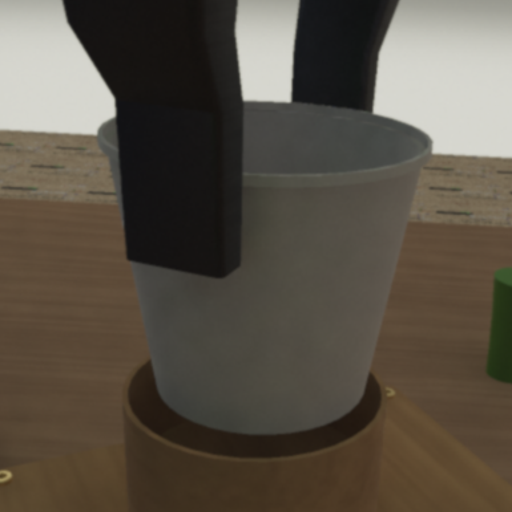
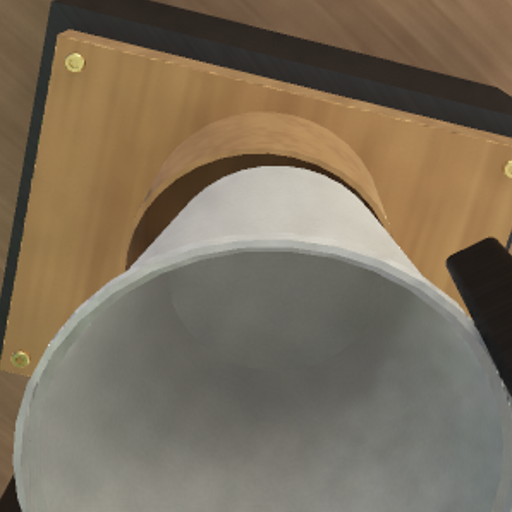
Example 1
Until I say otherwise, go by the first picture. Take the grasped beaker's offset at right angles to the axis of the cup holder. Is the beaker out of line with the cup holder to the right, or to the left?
right

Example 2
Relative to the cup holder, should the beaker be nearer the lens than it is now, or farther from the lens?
Nearer

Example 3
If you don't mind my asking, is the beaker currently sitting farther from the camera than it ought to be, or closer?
farther

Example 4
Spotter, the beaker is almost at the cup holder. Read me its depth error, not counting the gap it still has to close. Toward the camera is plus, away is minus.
-3.9 mm
